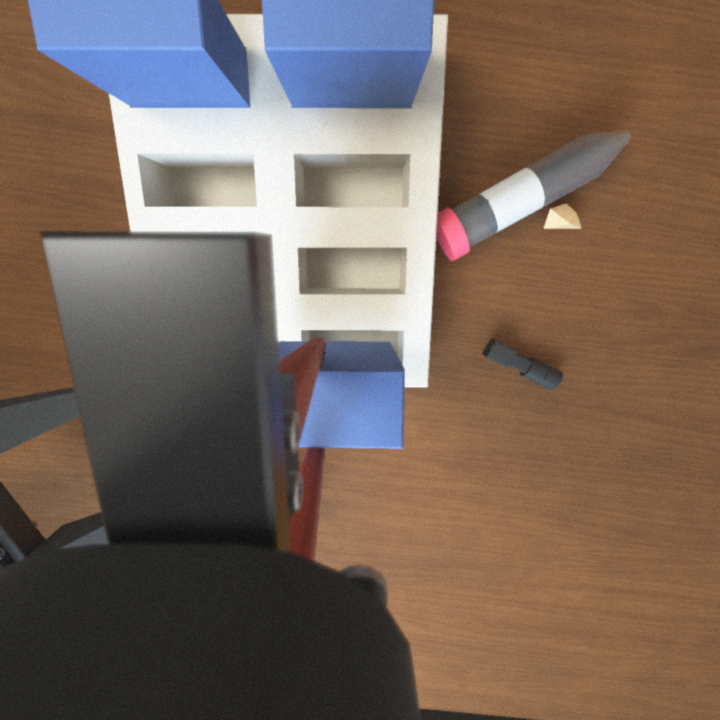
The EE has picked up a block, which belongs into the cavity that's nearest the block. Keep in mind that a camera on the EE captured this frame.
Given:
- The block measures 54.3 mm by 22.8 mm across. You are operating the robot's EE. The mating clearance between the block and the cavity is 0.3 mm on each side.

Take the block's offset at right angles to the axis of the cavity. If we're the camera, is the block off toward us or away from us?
away from us

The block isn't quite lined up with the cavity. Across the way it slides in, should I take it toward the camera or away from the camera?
toward

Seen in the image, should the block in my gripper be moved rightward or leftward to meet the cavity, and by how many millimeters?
Rightward, 7.9 mm

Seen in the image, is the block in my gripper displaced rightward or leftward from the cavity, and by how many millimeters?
Leftward, 7.9 mm

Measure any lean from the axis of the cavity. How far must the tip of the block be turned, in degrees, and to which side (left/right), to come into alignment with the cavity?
3 degrees, left

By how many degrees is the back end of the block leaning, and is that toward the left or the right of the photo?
3°, toward the left.

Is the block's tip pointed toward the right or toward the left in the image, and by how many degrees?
Toward the right, 3°

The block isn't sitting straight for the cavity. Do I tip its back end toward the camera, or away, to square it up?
Away

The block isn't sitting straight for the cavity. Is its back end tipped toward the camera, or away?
Toward

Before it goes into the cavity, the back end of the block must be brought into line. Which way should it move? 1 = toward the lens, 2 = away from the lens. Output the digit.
2
